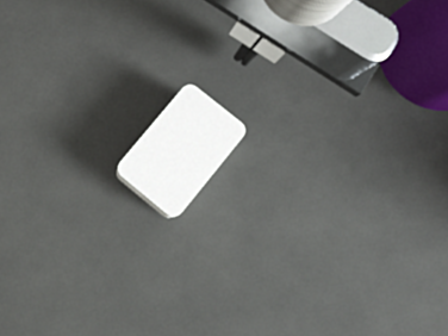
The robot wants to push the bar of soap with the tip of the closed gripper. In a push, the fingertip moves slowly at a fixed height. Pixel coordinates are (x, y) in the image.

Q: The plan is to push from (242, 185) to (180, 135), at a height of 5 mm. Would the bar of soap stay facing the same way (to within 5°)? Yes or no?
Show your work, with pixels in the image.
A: In the image, it goes mostly left.
The center of mass is at (179, 152).
The push's line passes above the center of mass.
Pushing left, above the center of mass, turns it counterclockwise.
Answer: No
